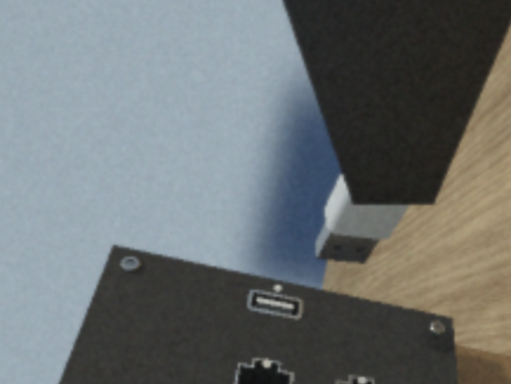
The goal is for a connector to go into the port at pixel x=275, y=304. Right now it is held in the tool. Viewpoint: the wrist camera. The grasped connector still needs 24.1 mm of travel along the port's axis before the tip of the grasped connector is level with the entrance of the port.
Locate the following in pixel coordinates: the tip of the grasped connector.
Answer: (340, 254)
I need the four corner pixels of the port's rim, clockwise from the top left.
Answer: (253, 292), (299, 301), (298, 316), (250, 306)
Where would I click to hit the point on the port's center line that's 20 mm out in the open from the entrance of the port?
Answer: (292, 255)
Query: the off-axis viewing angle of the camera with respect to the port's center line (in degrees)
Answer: 37
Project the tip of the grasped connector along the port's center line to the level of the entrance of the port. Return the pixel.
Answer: (314, 311)
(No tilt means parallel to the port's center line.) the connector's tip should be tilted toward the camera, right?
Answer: yes
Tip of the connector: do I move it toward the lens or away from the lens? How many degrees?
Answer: Toward the lens, 4°
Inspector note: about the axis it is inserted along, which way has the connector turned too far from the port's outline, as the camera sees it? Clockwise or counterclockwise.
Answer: counterclockwise
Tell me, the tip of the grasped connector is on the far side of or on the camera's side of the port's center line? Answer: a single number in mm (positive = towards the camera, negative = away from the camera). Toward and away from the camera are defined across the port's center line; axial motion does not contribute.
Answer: -2.2
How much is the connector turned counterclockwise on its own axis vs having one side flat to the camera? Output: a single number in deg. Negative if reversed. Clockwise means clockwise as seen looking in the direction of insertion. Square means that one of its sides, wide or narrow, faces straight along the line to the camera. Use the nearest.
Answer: 29
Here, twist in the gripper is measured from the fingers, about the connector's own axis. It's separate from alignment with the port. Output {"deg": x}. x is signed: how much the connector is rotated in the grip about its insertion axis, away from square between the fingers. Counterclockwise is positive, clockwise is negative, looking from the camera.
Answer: {"deg": 11}
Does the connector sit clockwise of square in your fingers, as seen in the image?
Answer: No
